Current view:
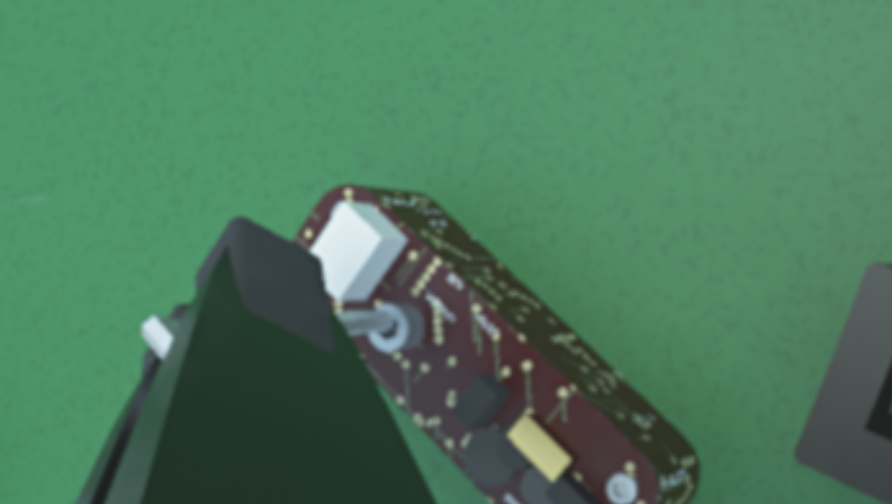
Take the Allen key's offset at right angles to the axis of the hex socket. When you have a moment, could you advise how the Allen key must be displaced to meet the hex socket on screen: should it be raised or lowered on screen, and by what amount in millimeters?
Lowered, 1.0 mm
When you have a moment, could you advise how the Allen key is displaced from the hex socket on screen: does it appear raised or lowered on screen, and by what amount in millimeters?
Raised, 1.0 mm
